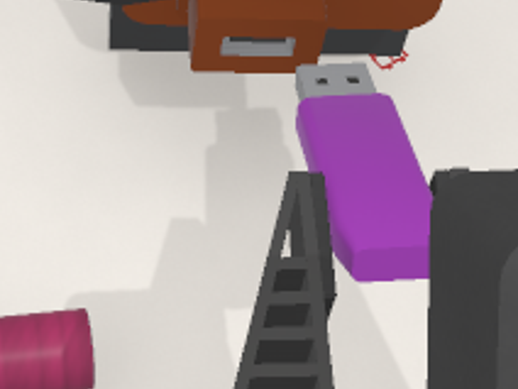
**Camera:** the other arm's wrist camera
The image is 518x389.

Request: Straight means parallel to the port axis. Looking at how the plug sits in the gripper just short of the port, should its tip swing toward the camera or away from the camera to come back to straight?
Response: Its tip should swing 19° toward the camera.
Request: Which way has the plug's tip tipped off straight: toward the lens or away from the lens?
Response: Away from the lens, by 19°.
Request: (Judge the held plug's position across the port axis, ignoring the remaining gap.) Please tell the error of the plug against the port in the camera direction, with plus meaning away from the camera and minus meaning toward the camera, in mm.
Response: +3.8 mm
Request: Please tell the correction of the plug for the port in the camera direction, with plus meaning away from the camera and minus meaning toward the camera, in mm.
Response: -3.8 mm
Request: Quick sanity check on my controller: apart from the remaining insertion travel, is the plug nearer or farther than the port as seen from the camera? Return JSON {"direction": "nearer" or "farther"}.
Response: {"direction": "farther"}
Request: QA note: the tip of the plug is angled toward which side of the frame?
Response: Left
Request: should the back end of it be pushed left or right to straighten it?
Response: left
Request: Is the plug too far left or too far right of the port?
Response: right
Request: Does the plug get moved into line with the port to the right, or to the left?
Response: left
